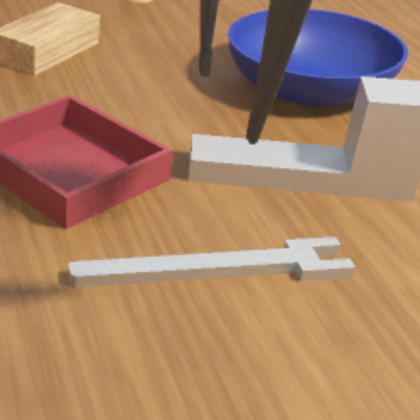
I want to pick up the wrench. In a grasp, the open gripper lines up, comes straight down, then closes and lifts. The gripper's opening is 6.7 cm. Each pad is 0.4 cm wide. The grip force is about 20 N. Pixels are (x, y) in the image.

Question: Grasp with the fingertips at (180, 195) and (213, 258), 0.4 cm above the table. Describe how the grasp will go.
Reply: A finger hits the wrench on the way in.
